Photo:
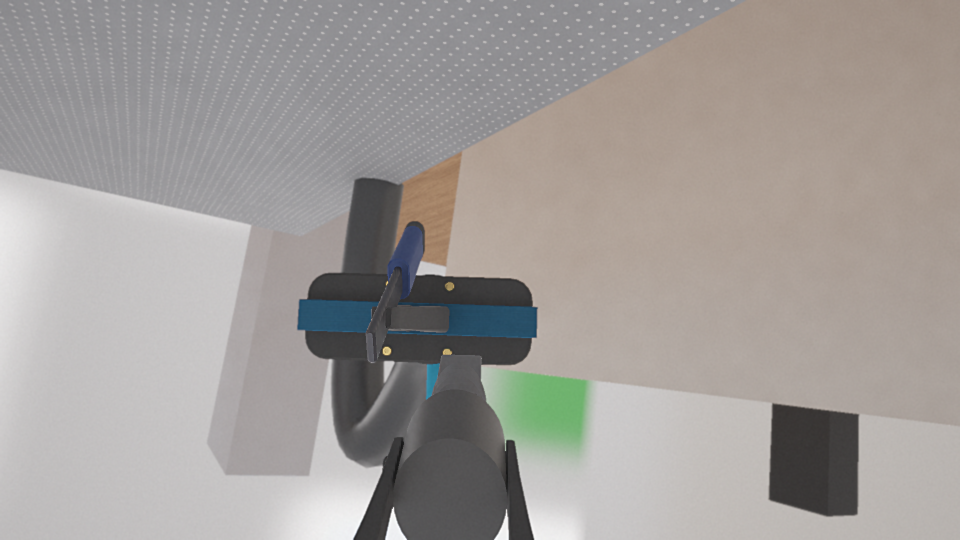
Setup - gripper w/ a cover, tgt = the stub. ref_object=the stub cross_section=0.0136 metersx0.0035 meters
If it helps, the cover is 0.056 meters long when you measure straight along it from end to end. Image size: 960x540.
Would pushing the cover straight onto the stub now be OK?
No. Swing the cover's back end 5 degrees away from the camera, pivoting on its leading end. Shift the cover 33.1 mm left. Then push it straight on.
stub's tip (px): (370,347)
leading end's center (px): (461,386)
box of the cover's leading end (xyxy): [441, 353, 481, 416]
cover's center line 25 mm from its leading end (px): (456,429)
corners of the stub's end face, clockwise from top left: (367,333), (372,333), (374,362), (369,361)
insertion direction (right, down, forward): [0.02, -0.39, 0.92]
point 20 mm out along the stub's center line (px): (357,380)
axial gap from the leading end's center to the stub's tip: 9.9 mm
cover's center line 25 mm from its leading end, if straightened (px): (455,435)
